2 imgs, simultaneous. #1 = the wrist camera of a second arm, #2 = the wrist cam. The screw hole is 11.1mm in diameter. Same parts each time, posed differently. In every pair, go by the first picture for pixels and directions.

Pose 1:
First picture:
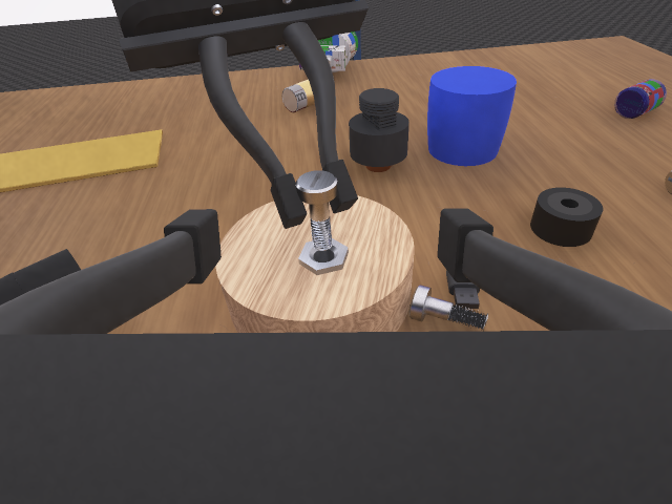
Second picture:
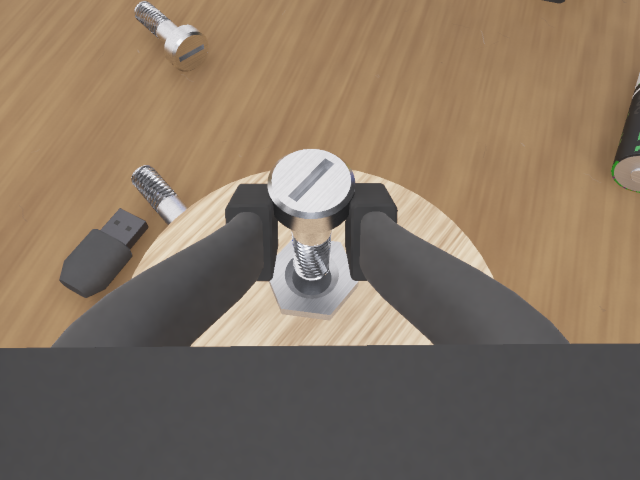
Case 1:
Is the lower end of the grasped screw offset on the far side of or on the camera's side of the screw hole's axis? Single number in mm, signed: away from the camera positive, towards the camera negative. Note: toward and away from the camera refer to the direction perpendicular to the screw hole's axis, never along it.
0.0
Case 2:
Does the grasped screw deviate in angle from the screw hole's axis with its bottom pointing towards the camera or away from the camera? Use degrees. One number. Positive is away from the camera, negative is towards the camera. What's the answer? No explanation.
0
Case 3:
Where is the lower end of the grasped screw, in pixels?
[322, 245]

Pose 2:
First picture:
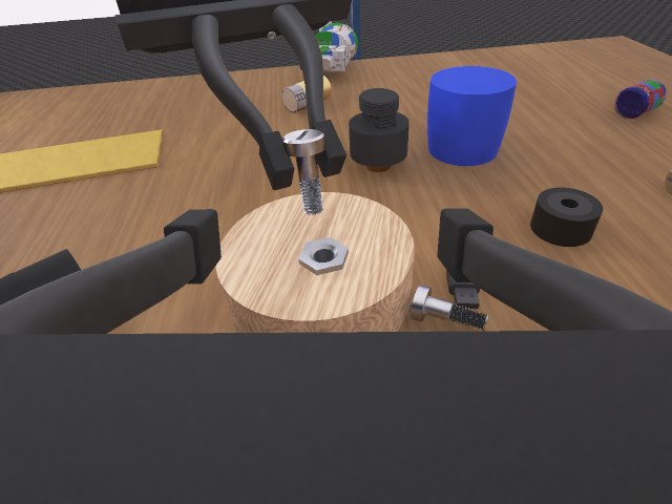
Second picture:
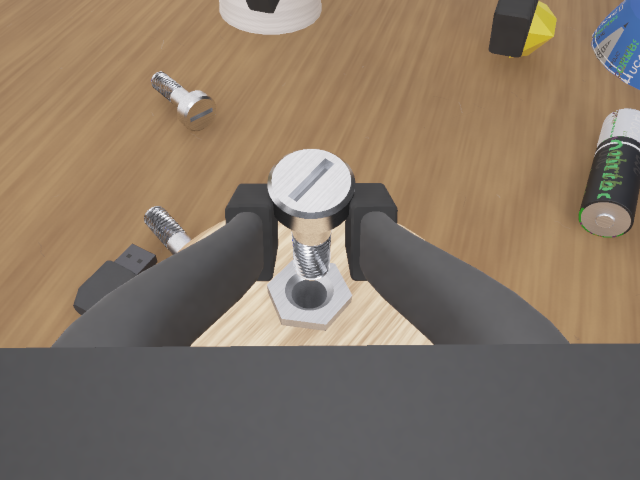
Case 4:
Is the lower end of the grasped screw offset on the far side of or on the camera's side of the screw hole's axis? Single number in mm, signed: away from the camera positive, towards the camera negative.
6.8
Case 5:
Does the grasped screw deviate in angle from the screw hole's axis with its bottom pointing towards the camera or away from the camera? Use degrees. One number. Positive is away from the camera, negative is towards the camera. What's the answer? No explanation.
-9
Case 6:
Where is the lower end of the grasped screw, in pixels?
[313, 211]

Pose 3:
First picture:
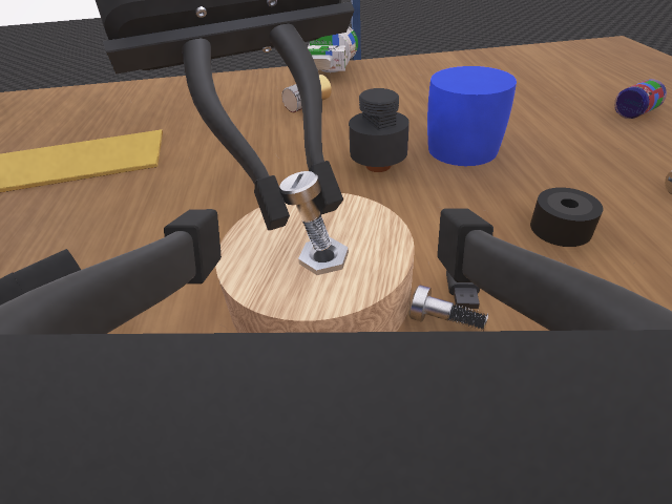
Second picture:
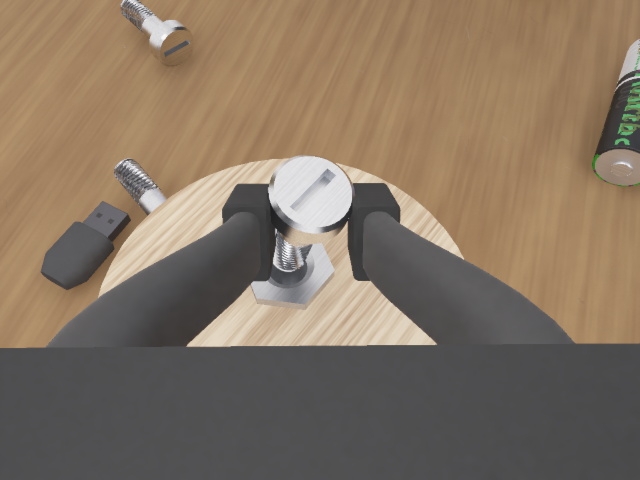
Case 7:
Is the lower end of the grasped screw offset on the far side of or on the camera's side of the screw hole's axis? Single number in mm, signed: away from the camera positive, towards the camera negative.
0.1
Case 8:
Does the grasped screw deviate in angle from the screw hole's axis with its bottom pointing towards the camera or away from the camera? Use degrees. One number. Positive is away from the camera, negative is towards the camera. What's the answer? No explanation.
-4
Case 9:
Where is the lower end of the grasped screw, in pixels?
[322, 245]
